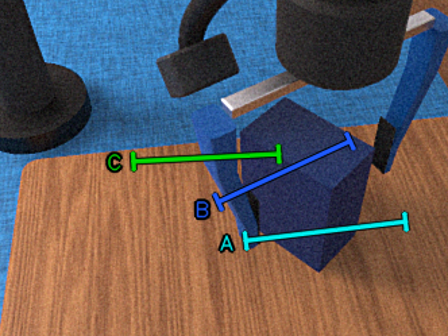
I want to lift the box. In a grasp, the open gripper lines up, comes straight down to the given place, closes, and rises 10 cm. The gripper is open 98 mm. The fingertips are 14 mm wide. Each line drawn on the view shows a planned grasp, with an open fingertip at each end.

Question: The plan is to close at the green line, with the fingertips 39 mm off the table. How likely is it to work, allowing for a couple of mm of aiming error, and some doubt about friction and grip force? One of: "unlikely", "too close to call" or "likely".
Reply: unlikely
